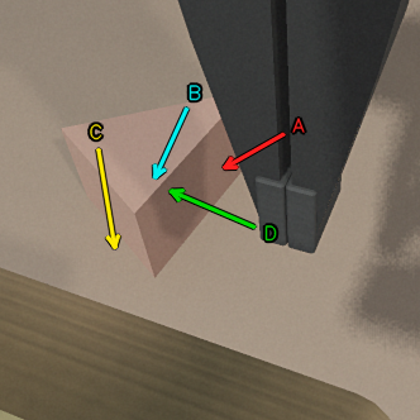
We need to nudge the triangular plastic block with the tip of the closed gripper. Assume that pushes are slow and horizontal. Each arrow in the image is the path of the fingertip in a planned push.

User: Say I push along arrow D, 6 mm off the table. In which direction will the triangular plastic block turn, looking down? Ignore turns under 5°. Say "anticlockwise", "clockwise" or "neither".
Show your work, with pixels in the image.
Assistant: The push goes from [253, 226] to [171, 191].
In the image, it goes mostly left.
The center of mass is at [158, 176]. Projected to the push's height, it's at [164, 199].
The push's line passes above the center of mass.
Pushing left, above the center of mass, turns it counterclockwise.
Answer: anticlockwise
